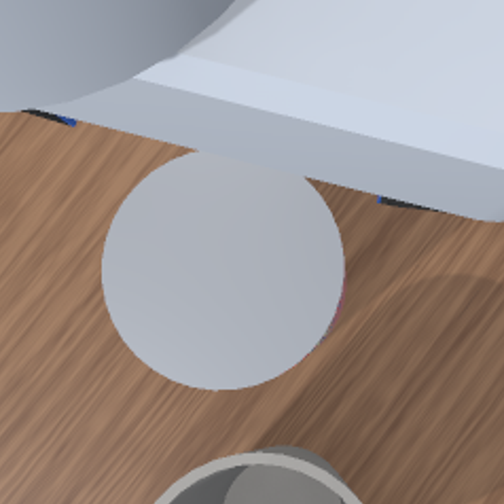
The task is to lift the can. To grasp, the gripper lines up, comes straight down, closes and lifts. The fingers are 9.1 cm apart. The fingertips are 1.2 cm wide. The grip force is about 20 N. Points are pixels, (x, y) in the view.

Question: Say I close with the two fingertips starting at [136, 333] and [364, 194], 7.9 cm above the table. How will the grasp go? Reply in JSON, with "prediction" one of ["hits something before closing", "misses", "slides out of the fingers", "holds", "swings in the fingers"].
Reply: {"prediction": "holds"}
